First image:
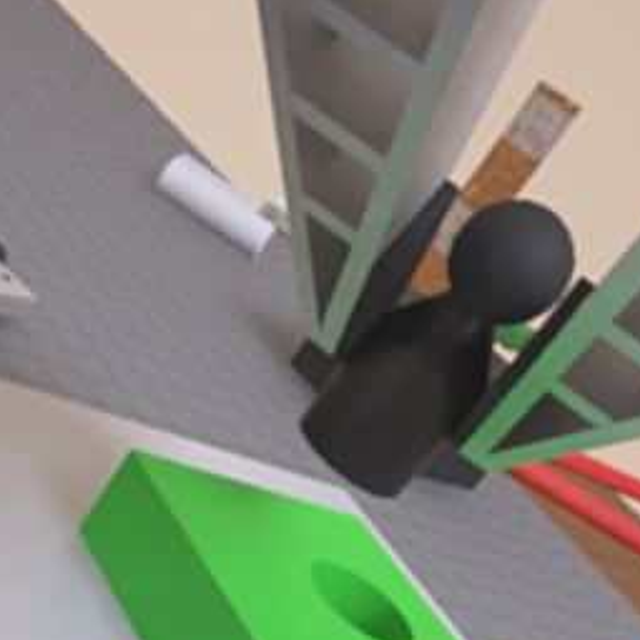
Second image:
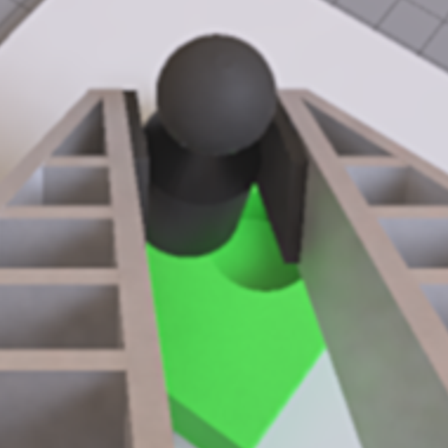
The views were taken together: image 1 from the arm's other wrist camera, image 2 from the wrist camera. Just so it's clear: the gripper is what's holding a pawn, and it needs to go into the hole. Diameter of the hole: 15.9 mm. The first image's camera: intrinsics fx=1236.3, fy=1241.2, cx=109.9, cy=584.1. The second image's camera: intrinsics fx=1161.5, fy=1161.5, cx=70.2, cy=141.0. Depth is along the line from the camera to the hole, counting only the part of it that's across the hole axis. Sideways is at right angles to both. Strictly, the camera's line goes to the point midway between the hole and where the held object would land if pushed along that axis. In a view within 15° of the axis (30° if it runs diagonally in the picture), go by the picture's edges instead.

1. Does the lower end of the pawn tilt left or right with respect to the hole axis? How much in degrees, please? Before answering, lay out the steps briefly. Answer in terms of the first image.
Lower end at (347, 459)
30 mm back along its center line: (519, 252)
If it were straight, that would be at (510, 245)
The difference has a component of 10.7 px right
At about 9.19 px/mm, that's 10.7 / 9.19 = 1.2 mm
Its tail end leans asin(1.2 / 30) = 2° that way, so its lower end points left
Answer: left, 2°
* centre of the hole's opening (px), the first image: (361, 603)
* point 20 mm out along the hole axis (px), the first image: (463, 481)
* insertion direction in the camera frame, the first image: [-0.51, 0.73, 0.45]
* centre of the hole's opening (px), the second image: (261, 240)
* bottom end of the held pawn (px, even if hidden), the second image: (184, 208)
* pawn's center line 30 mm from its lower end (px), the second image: (217, 87)
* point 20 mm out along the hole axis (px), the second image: (283, 175)
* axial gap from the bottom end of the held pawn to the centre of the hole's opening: 14.0 mm
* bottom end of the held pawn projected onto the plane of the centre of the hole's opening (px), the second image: (175, 251)
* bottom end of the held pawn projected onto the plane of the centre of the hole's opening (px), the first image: (280, 545)
